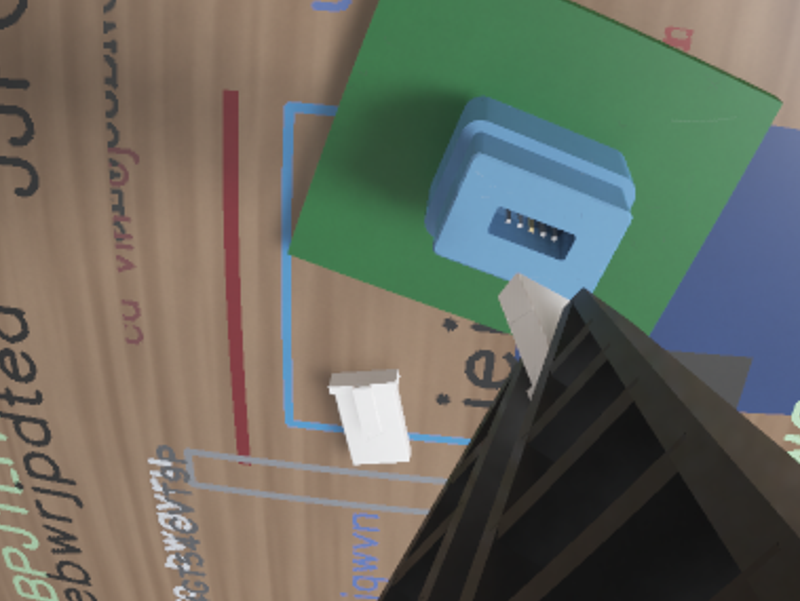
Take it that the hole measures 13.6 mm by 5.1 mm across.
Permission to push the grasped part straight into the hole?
No. Tilt the grasped part's tail end 11° to the left and 3° toward the viewer, pivoting on its tip. Twist it 14° anticlockwise, as seen from its tail end. Move the grasped part 1.0 mm to the left and 1.7 mm away from the viewer. Then slide it straight in.
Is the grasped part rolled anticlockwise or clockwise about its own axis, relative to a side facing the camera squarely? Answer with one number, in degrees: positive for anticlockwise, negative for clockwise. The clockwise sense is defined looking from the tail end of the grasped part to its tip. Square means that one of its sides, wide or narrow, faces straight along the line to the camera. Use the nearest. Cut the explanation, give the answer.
31
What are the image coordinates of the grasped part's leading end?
(544, 304)
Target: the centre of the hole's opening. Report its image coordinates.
(531, 234)
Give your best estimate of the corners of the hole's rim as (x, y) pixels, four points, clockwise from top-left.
(498, 205), (577, 235), (563, 262), (485, 232)
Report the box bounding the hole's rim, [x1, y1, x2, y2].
[485, 205, 577, 262]
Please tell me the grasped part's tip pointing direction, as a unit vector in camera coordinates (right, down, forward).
[-0.27, -0.49, 0.83]
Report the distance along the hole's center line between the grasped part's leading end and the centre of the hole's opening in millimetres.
24.3 mm
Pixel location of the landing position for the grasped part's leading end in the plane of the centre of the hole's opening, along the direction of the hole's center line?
(537, 224)
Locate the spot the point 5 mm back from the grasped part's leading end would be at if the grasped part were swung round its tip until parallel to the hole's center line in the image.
(546, 324)
